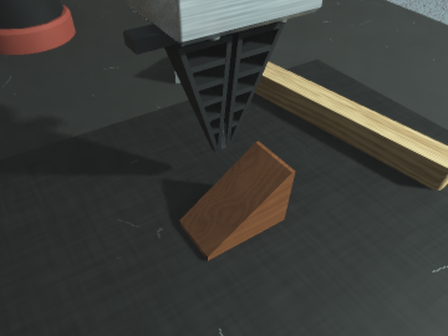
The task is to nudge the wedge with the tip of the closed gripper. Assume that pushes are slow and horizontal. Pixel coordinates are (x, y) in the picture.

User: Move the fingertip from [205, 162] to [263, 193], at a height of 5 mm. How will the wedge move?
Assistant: It slides, and turns clockwise by about 20° (seen from above).
